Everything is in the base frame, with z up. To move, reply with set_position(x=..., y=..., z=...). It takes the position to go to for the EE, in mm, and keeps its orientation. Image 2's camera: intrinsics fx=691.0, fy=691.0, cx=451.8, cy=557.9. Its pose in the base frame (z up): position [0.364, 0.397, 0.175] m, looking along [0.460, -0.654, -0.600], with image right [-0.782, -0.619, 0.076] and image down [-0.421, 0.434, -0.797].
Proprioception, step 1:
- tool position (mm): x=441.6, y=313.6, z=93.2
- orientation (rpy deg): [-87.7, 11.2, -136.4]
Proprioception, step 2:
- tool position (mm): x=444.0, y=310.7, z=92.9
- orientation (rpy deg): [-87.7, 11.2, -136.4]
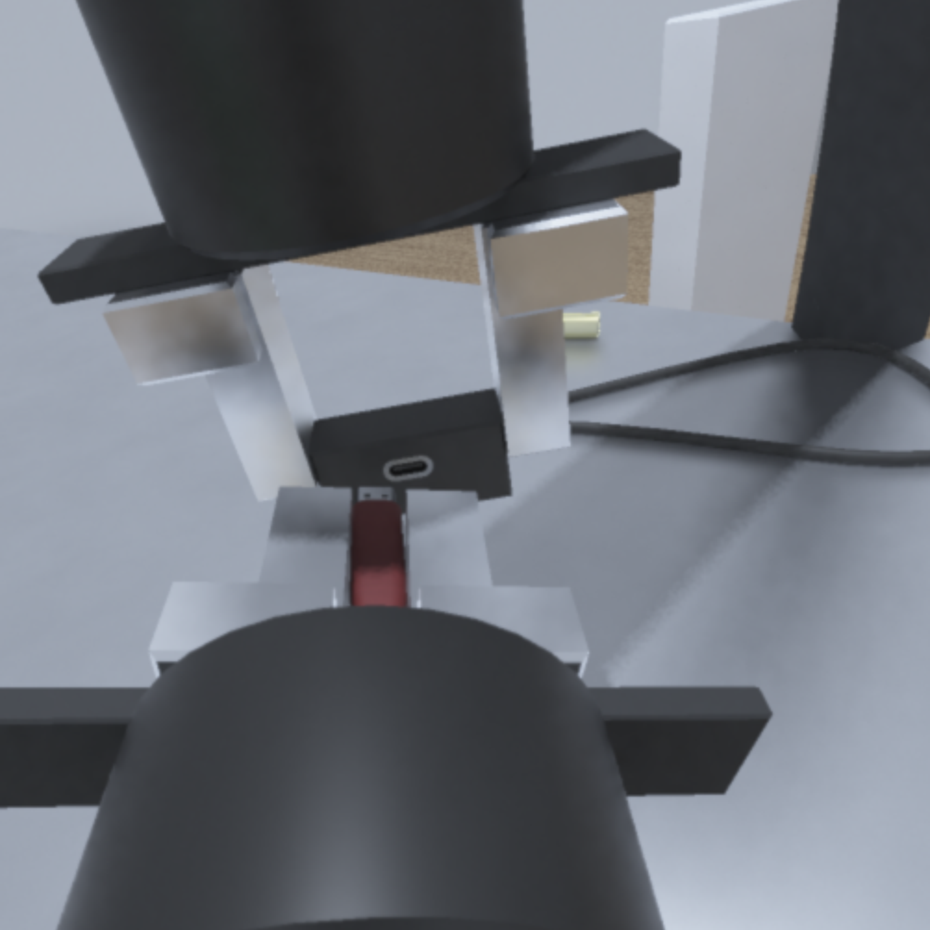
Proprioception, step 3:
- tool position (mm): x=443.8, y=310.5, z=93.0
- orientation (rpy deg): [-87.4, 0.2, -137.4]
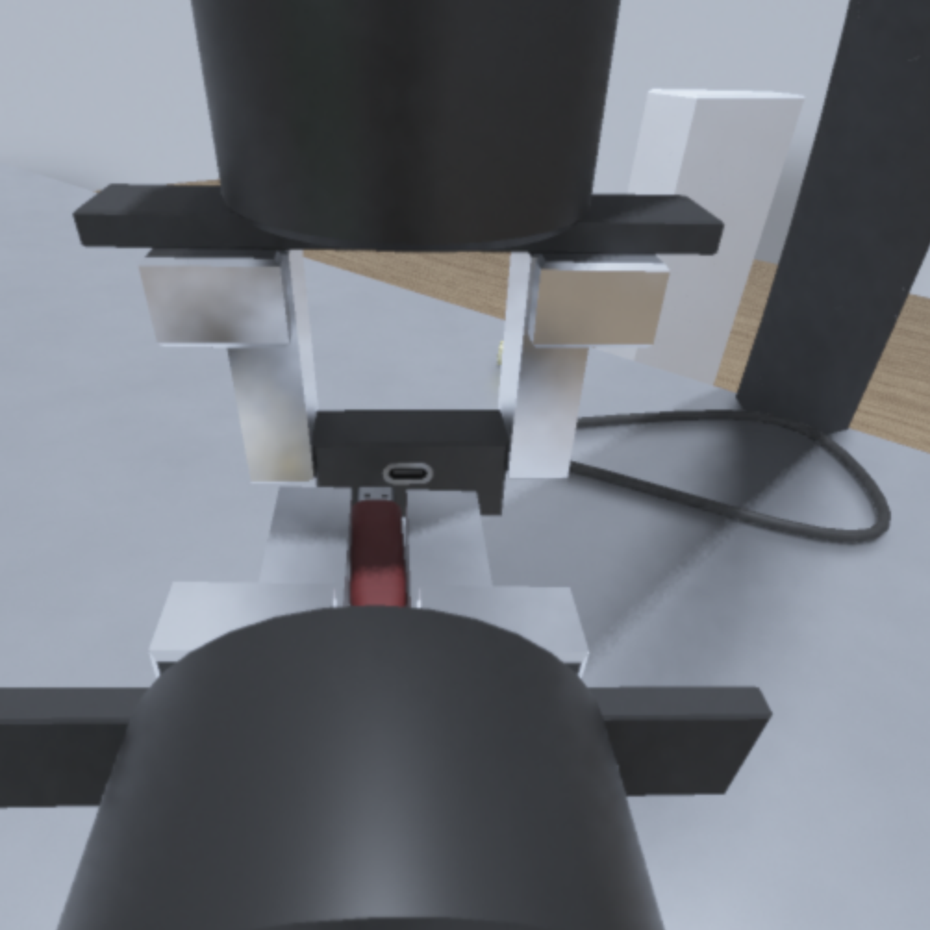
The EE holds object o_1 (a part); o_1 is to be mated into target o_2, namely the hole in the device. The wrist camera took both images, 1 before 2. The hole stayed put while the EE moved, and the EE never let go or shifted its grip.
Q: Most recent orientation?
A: [-87.4, 0.2, -137.4]
